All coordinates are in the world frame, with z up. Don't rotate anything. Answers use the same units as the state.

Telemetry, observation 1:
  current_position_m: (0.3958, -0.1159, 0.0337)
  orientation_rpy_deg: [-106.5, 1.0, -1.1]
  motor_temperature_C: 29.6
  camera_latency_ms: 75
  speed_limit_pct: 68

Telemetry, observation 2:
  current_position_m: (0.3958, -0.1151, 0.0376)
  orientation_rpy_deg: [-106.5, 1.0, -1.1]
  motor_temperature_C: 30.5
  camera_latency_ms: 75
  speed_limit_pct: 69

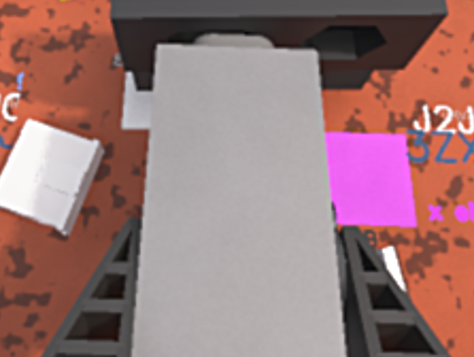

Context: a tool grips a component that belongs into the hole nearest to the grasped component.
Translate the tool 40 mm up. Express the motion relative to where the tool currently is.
(0.0000, 0.0000, 0.0400)
